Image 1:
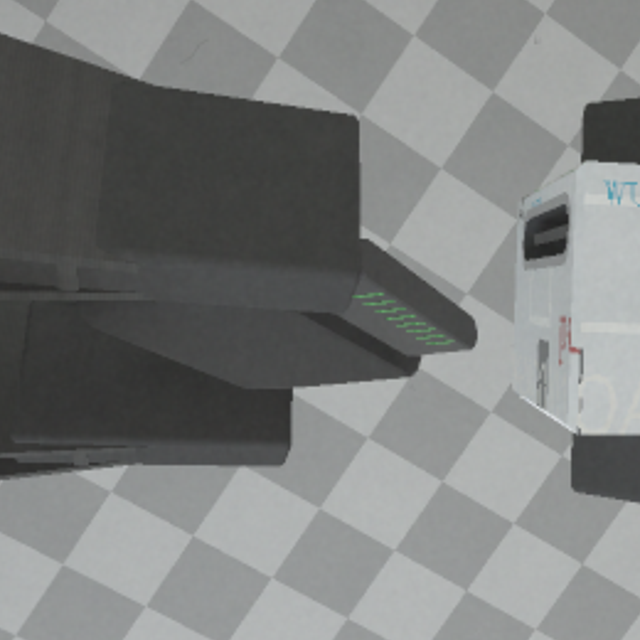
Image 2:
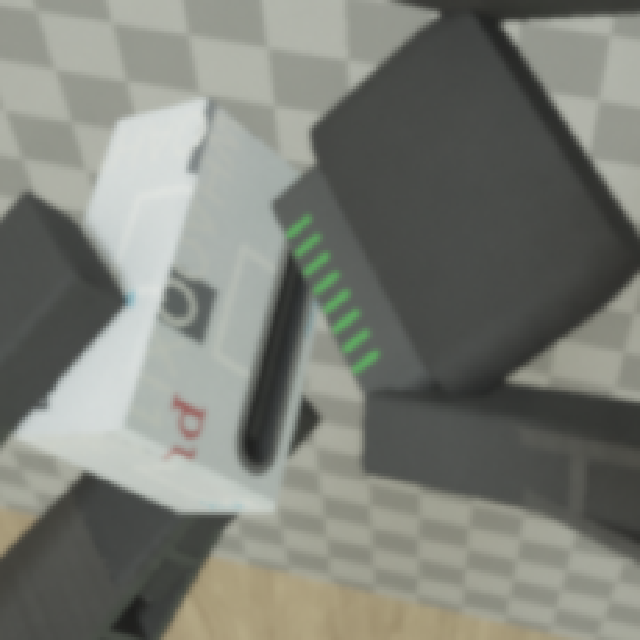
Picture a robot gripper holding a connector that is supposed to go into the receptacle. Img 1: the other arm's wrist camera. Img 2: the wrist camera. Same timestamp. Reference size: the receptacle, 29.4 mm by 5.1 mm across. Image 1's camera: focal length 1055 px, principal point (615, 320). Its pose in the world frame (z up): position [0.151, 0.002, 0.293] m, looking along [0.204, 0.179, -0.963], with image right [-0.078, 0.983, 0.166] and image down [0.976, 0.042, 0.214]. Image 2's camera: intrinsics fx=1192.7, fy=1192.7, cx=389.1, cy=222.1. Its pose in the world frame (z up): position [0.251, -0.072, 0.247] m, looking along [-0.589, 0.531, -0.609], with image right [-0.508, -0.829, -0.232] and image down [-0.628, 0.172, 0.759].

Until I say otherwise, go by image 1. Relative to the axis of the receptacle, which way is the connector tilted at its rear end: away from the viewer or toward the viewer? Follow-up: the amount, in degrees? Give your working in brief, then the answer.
If it were straight, the connector would be seen about 87° from end-on
It's seen about 115° from end-on
Its rear end leans 115 - 87 = 28° away from the viewer, so its leading end points toward the viewer
Answer: 28 degrees away
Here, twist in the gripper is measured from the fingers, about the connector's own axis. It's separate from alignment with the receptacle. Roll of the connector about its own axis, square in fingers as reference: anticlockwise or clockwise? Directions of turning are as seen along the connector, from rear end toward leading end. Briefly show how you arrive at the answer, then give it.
Across its leading end, its midline runs from (424, 318) to (426, 280)
Square in the fingers, that would run from (423, 316) to (428, 282)
So it's rolled about 11° clockwise
Answer: clockwise
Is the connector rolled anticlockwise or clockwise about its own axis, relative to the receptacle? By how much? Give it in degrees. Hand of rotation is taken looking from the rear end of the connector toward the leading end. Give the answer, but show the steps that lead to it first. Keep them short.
Across its leading end, its midline runs from (424, 318) to (426, 280)
Matched to the receptacle, that would run from (428, 319) to (423, 279)
So it's rolled about 20° anticlockwise
Answer: 20 degrees anticlockwise
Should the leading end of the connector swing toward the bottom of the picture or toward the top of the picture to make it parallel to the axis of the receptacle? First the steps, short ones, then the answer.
Leading end at (425, 299)
30 mm back along its center line: (192, 325)
If it were straight, that would be at (130, 289)
The difference has a component of 40.7 px toward the bottom of the picture
At about 9.06 px/mm, that's 40.7 / 9.06 = 4.5 mm
Its rear end leans asin(4.5 / 30) = 9° that way, so its leading end points toward the top of the picture
Answer: down
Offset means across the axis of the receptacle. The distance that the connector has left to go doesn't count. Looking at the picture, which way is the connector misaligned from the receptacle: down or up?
Down
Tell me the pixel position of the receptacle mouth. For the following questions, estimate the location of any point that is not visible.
(543, 235)
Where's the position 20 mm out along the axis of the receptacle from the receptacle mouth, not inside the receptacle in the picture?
(361, 226)
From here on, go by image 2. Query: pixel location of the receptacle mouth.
(281, 342)
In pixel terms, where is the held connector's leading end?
(328, 306)
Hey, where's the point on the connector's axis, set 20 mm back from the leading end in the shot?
(467, 193)
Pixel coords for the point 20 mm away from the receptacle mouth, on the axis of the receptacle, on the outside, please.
(422, 329)
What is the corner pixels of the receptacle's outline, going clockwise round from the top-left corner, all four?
(294, 224), (319, 244), (266, 469), (237, 454)
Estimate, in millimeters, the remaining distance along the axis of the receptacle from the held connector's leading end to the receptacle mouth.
12.9 mm
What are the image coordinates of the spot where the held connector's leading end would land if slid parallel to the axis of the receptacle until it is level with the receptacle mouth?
(239, 316)
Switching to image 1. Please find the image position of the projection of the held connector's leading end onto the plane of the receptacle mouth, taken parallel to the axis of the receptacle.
(541, 303)
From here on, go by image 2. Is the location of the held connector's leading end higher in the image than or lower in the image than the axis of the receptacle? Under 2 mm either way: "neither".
higher
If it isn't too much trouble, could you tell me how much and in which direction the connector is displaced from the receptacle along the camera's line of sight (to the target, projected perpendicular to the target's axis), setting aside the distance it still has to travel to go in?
6.8 mm toward the camera
